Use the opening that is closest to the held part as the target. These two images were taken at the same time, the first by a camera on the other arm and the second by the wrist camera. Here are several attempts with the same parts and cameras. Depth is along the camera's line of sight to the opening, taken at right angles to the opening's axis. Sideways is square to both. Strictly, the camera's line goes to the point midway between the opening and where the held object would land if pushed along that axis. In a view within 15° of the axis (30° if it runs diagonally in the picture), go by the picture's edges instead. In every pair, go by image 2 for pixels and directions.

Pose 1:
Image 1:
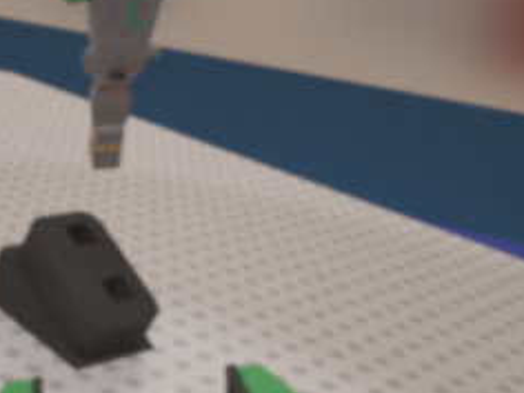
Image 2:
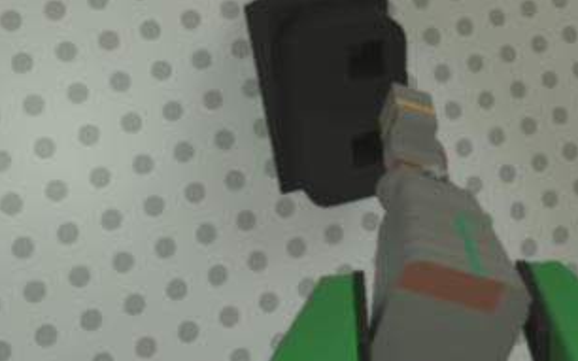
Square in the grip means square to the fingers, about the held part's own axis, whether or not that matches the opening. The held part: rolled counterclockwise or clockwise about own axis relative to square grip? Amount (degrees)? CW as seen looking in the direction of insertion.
Clockwise, 22 deg

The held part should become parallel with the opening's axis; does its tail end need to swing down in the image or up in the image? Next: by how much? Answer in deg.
Up, 15 deg
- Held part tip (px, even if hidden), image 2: (404, 104)
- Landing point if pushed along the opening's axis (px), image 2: (348, 55)
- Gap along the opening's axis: 31.1 mm

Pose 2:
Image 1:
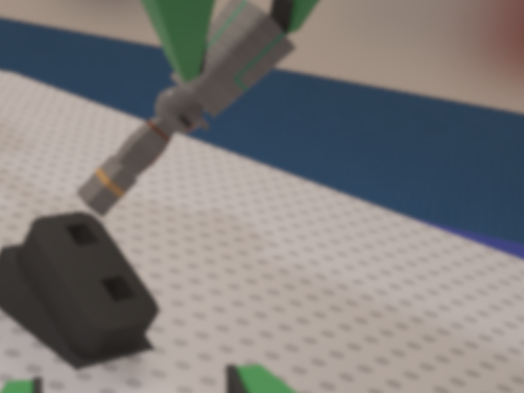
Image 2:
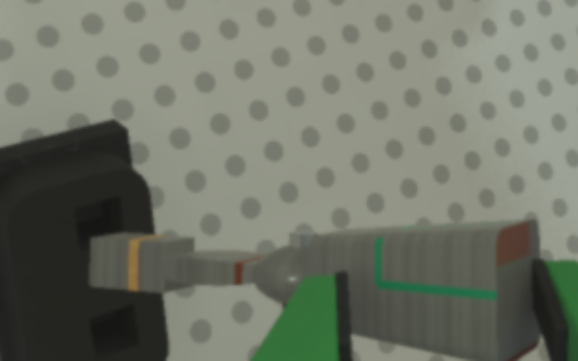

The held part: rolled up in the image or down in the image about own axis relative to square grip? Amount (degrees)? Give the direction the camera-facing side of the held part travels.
Up, 6 deg

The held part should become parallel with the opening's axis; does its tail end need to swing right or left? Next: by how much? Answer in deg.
Left, 31 deg
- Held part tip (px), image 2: (105, 258)
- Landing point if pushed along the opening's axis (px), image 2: (80, 231)
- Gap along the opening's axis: 14.2 mm

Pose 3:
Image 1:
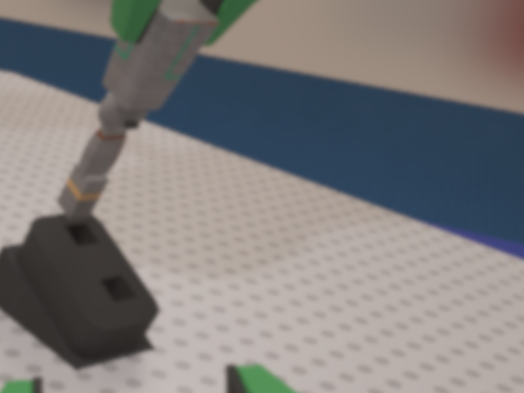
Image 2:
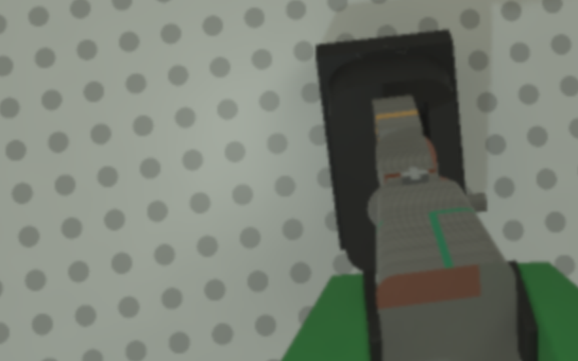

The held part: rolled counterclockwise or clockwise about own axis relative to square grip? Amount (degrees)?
Counterclockwise, 3 deg

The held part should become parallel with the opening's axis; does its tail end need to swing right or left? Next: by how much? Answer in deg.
Left, 2 deg
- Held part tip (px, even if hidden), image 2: (393, 115)
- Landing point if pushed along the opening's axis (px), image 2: (391, 102)
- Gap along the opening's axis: 6.3 mm

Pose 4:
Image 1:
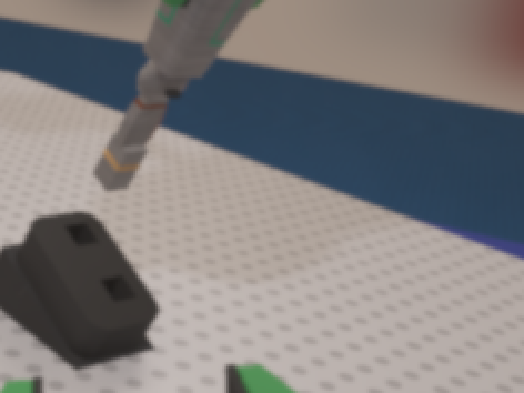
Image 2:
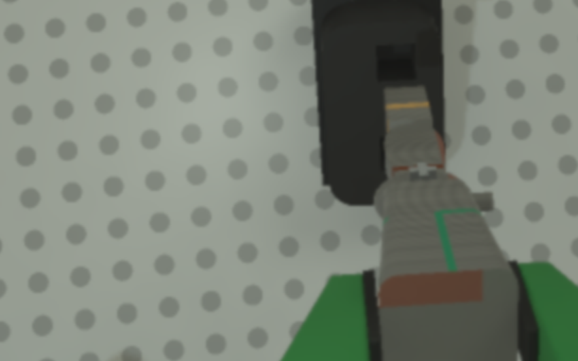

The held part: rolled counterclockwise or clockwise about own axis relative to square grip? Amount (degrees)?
0 deg

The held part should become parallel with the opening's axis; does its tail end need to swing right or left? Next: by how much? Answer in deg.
0 deg
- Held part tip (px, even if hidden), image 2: (404, 104)
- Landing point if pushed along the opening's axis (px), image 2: (396, 62)
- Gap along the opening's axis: 23.5 mm
